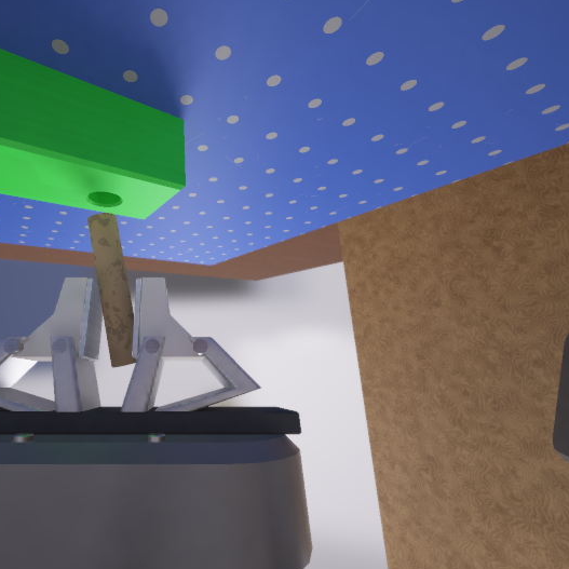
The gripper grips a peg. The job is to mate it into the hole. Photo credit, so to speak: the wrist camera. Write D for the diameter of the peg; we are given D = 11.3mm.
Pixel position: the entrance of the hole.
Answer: x=104, y=199

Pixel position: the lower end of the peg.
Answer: x=101, y=218

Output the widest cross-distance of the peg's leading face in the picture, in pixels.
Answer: 29 px

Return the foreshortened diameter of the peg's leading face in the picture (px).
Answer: 10 px

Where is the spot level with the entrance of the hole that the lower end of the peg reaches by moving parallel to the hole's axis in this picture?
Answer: x=102, y=200

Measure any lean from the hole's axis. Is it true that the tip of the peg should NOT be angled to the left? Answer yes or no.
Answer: yes
